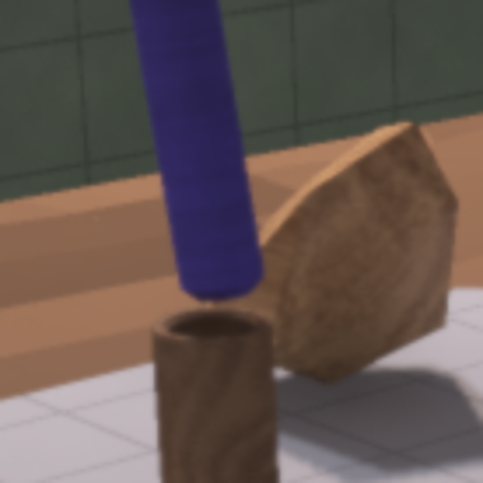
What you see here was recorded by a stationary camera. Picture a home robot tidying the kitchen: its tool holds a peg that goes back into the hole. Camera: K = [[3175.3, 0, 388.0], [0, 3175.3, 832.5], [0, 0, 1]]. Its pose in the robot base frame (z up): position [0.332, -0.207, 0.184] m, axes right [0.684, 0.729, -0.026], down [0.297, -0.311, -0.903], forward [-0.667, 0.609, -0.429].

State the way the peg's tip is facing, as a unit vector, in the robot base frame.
[0.13, 0.05, -0.99]
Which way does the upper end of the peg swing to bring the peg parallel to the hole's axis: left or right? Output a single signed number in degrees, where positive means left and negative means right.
-7
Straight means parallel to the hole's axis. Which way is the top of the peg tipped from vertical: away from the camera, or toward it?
away
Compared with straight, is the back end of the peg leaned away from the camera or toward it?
Away from the camera
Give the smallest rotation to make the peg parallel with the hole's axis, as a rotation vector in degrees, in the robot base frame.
[-3, 8, 0]
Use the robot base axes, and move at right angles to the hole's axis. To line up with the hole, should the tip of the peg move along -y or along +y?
-y
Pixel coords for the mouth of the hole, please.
[211, 323]
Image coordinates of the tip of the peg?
[225, 294]
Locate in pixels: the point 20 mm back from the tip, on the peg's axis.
[201, 157]
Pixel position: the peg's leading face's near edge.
[225, 300]
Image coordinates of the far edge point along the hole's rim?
[211, 310]
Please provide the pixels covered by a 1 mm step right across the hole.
6.9
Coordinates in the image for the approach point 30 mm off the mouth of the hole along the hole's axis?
[201, 115]
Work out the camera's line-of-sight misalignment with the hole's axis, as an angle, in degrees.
74
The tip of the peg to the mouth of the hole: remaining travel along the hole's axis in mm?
3.4 mm
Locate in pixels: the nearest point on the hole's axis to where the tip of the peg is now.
[210, 299]
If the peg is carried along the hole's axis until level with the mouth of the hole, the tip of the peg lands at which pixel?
[226, 317]
